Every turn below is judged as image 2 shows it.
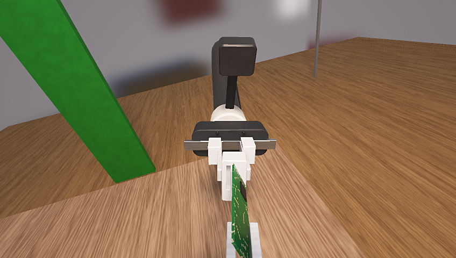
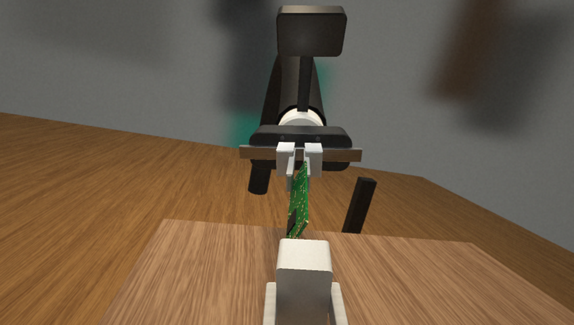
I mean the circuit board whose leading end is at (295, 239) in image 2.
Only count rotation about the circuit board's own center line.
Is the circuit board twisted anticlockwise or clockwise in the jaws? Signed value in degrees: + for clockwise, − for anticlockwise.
25
